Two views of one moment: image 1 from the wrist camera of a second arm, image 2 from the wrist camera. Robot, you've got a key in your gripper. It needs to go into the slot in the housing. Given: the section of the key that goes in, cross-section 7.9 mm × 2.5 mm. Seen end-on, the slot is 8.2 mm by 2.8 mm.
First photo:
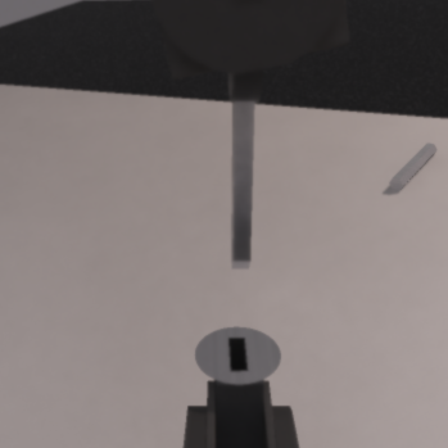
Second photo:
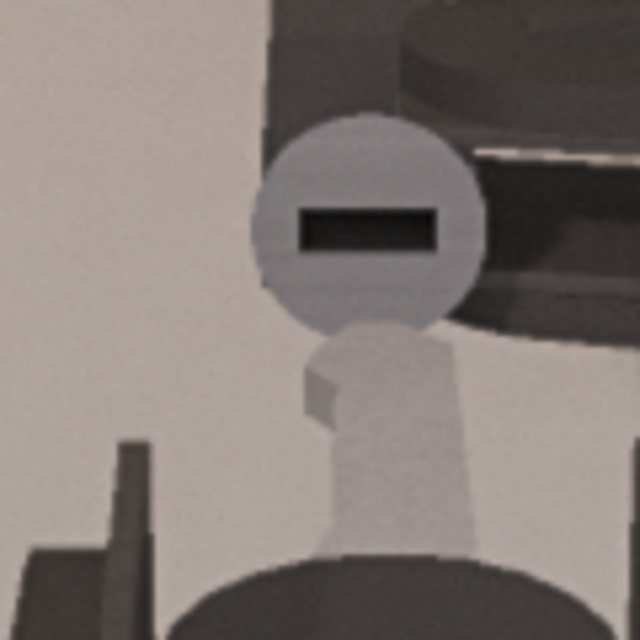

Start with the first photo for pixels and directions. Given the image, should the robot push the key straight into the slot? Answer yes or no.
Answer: Yes. It's lined up and straight, so guide it straight in.
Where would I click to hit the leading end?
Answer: (239, 264)
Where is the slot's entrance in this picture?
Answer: (237, 354)
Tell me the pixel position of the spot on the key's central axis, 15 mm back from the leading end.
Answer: (241, 173)
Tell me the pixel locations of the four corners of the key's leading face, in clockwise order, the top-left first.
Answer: (231, 260), (247, 260), (248, 268), (231, 268)
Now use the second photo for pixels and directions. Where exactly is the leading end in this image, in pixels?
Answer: (374, 344)
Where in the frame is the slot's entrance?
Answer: (368, 229)
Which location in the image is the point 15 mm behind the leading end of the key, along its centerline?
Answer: (381, 474)
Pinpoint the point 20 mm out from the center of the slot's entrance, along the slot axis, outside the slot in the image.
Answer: (376, 370)
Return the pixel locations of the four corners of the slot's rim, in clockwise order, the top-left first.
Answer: (298, 207), (438, 206), (438, 252), (299, 253)
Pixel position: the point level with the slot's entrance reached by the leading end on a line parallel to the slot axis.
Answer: (368, 228)
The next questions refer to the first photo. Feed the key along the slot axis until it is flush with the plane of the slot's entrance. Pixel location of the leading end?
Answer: (238, 354)
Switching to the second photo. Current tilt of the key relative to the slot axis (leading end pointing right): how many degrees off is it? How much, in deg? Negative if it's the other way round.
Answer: 0
